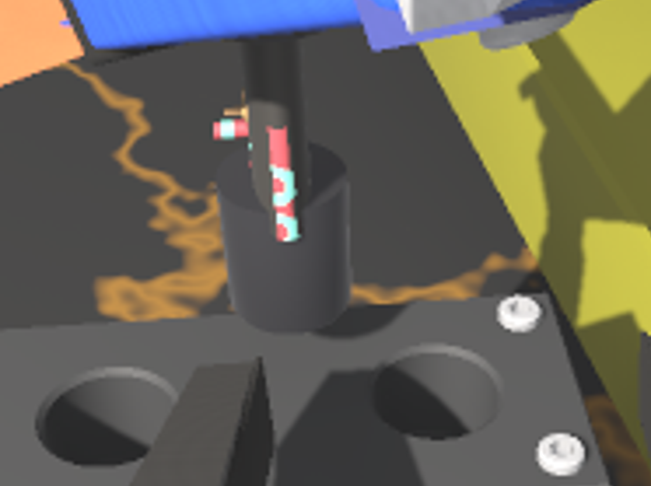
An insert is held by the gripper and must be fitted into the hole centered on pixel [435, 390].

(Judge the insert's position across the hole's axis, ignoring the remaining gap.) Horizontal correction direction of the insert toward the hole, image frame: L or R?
R

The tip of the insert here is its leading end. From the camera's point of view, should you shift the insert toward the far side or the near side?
The near side

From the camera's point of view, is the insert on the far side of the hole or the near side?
The far side
